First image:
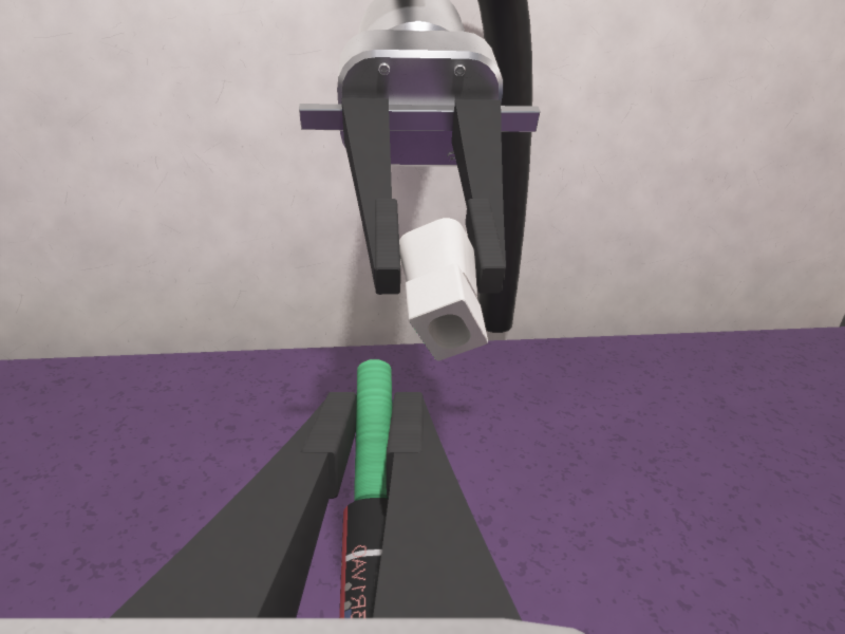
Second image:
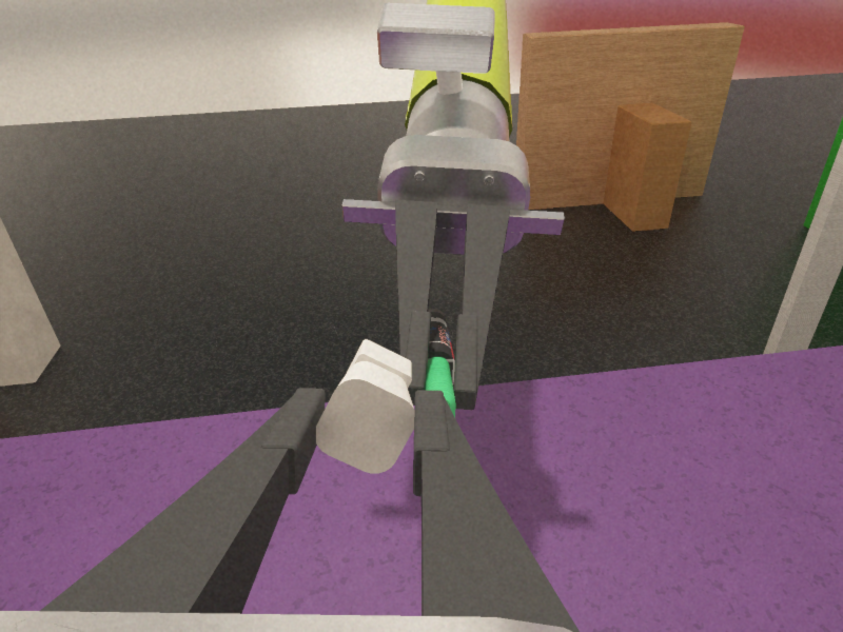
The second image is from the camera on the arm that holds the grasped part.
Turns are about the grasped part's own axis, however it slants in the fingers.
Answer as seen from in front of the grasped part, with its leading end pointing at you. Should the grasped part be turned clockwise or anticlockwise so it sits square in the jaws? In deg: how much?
26.5° clockwise
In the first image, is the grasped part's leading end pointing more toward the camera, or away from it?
toward
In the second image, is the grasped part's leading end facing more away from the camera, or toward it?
away
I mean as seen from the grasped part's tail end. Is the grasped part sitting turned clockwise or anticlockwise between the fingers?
clockwise
